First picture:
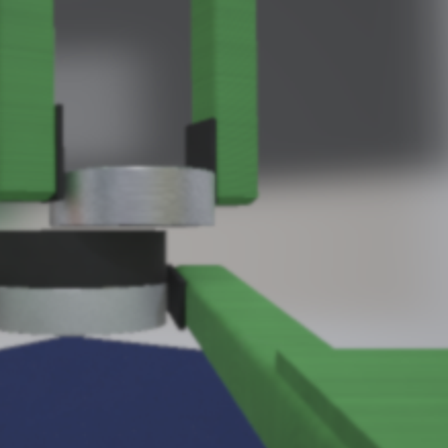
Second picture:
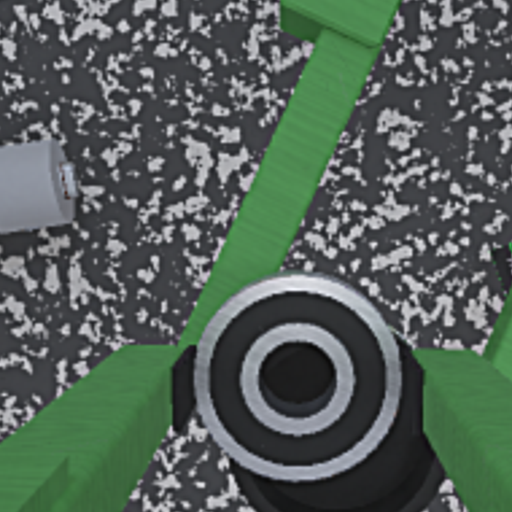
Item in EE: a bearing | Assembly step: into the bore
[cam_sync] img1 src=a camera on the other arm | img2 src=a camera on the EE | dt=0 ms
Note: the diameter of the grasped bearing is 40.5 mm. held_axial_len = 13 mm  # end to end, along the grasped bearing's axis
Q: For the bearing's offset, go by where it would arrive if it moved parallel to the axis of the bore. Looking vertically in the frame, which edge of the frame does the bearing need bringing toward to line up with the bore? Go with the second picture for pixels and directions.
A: The bottom edge
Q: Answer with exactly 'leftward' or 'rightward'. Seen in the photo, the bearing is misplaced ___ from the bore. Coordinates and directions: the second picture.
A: leftward
